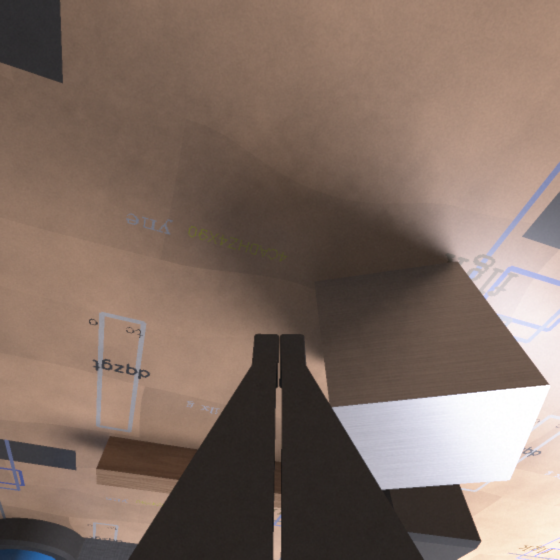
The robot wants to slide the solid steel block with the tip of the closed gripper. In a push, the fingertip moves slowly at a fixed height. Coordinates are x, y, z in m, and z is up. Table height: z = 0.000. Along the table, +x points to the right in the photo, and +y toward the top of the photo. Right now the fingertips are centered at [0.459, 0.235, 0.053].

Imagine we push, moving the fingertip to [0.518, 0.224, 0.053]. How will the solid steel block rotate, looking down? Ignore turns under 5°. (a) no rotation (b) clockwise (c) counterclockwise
b

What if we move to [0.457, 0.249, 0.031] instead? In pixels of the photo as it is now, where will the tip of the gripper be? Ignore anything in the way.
[275, 269]

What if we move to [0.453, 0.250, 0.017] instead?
[263, 244]

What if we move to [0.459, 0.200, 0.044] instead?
[279, 387]
